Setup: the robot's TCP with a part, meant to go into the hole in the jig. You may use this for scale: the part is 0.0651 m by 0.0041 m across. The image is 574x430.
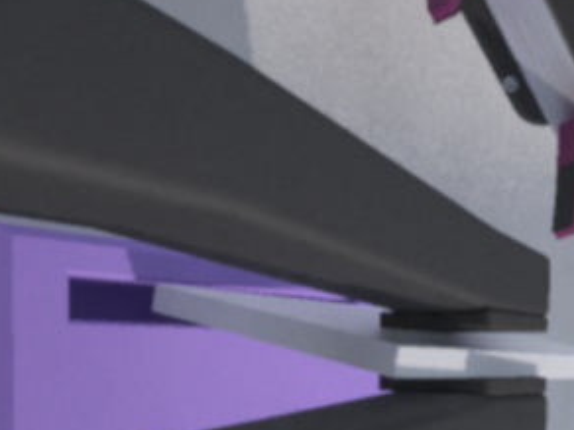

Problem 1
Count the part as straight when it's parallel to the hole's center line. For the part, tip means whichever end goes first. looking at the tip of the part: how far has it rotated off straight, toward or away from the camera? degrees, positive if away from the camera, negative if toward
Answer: +5°

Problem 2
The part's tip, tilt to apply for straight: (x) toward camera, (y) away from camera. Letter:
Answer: x

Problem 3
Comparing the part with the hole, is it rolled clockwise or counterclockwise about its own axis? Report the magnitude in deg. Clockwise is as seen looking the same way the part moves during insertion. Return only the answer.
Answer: 1 degree clockwise

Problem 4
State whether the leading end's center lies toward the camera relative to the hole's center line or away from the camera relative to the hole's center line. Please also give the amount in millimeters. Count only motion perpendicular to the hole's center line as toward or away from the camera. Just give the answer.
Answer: 11.5 mm away

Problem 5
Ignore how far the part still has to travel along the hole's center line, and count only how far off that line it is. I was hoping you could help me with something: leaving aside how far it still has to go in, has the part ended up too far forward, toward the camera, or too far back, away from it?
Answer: back

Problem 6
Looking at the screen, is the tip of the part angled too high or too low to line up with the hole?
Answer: Too high
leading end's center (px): [304, 310]
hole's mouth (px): [241, 307]
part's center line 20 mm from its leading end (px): [387, 330]
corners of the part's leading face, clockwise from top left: [155, 283], [414, 311], [411, 330], [151, 310]
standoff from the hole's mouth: 4.5 mm
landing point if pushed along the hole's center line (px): [285, 310]
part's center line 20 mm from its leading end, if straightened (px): [394, 309]
